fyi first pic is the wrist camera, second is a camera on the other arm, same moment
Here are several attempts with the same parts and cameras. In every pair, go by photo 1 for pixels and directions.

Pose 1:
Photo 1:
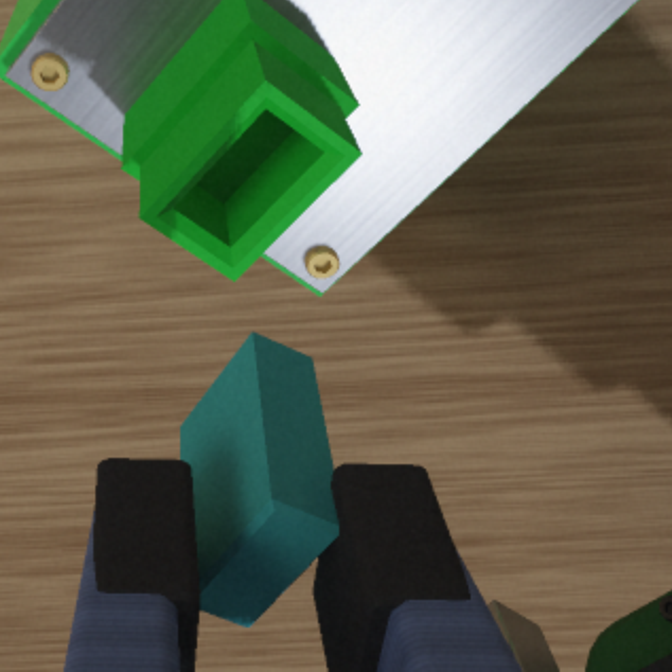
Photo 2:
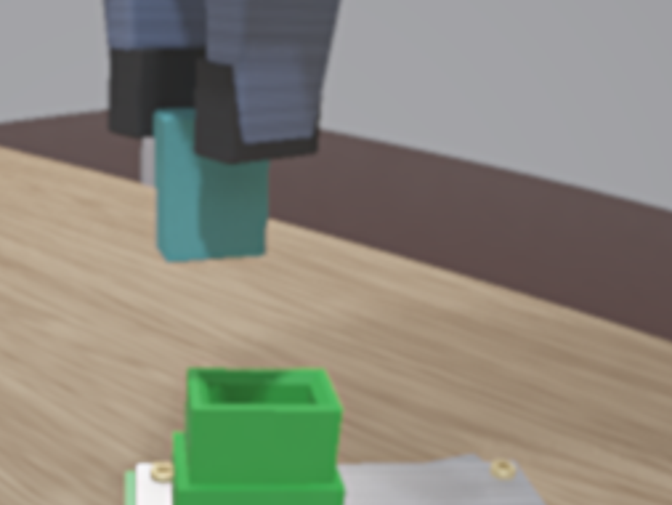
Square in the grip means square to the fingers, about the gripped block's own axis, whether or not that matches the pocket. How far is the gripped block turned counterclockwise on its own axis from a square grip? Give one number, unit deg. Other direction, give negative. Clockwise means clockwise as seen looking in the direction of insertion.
-26
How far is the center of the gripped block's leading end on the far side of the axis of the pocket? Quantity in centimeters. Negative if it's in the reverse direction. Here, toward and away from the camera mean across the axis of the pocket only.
1.10
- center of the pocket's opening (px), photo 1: (249, 187)

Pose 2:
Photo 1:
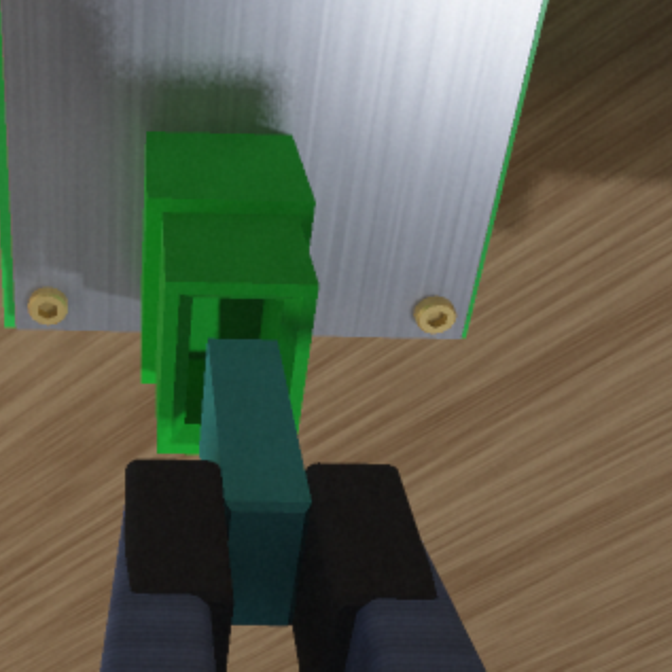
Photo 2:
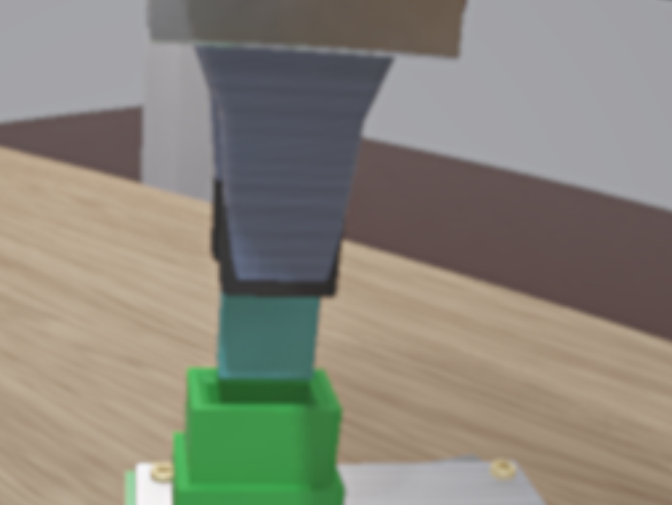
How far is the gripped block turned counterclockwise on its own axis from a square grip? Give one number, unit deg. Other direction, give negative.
0
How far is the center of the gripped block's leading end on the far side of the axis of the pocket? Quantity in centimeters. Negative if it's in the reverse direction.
0.00
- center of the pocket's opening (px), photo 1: (233, 374)

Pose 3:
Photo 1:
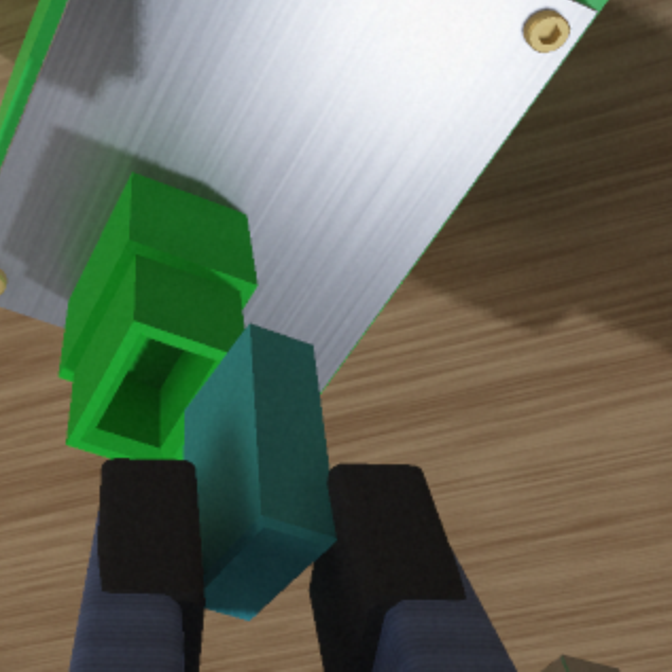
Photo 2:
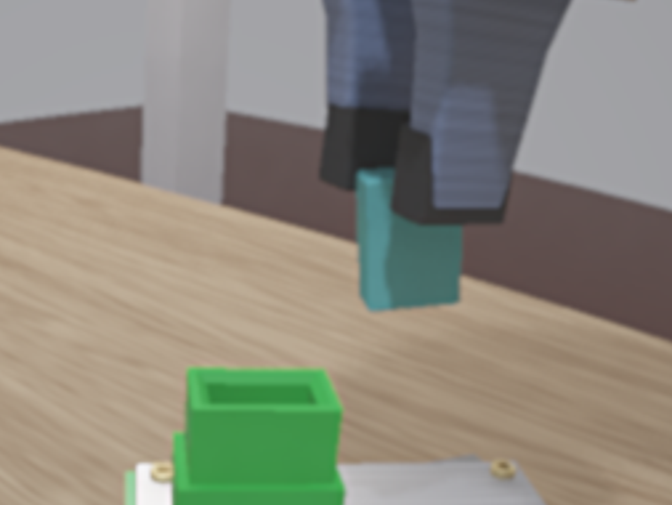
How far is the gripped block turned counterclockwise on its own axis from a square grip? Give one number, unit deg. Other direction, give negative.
-22
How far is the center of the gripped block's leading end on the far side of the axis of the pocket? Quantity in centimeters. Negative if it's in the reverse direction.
-2.16
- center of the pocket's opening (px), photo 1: (153, 404)
